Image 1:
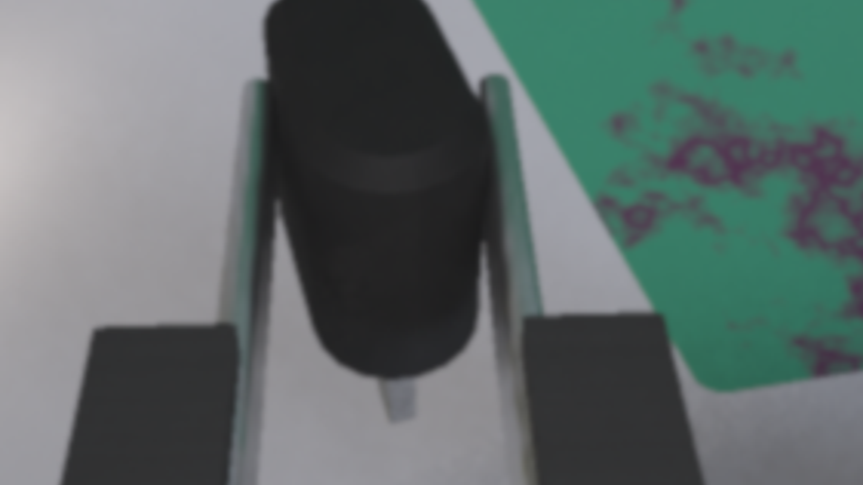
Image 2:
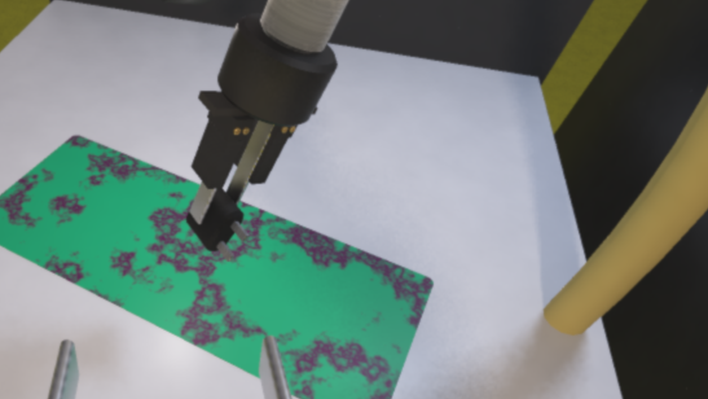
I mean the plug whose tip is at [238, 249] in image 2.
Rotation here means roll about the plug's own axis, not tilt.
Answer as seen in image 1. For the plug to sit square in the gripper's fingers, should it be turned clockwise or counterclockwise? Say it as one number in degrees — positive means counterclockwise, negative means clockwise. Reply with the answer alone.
-15
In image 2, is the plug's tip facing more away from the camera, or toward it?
Toward
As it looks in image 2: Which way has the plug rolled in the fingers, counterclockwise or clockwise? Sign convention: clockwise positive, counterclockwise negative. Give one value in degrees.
15
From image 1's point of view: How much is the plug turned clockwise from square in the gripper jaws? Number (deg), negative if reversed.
-15
